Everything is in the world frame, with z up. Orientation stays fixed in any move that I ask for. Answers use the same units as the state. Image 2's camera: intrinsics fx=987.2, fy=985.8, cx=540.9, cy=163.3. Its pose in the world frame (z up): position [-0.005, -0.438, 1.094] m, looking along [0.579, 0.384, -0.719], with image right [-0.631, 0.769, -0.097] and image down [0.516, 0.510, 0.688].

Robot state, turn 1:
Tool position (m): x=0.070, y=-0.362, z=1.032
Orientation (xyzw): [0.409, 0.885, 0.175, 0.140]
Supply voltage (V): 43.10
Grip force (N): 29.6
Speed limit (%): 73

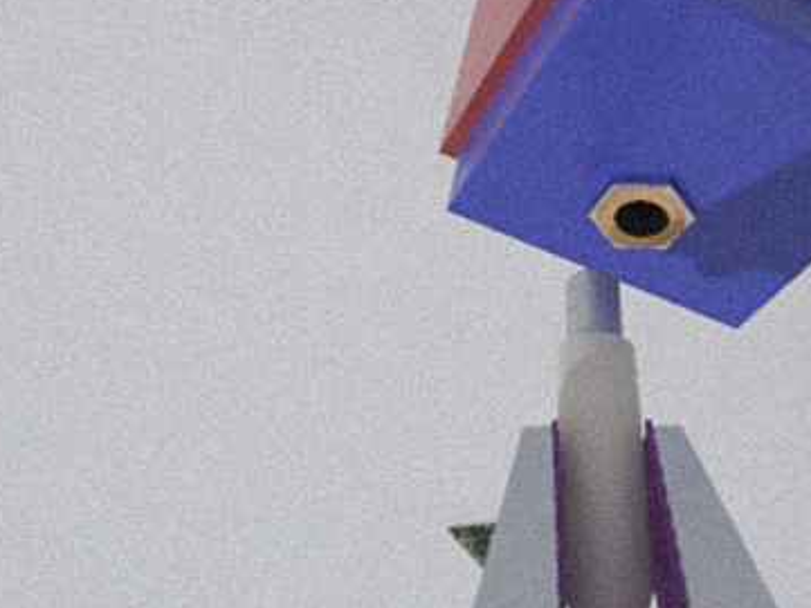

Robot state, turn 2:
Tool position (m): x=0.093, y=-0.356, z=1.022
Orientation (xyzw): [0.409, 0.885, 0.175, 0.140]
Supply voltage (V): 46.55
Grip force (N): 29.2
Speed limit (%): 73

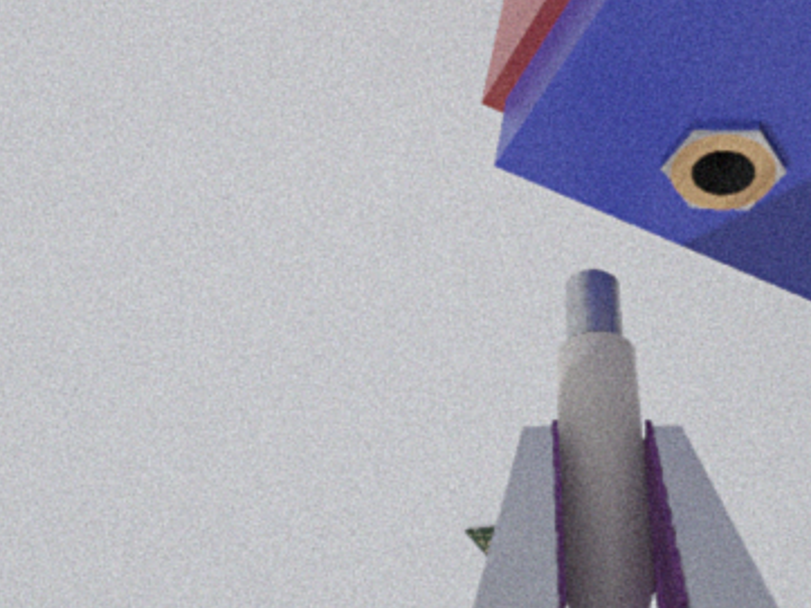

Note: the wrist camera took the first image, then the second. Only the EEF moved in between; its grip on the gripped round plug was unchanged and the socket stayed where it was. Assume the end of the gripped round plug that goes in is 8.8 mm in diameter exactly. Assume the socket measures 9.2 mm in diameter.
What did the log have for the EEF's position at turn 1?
x=0.070, y=-0.362, z=1.032
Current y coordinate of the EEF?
-0.356
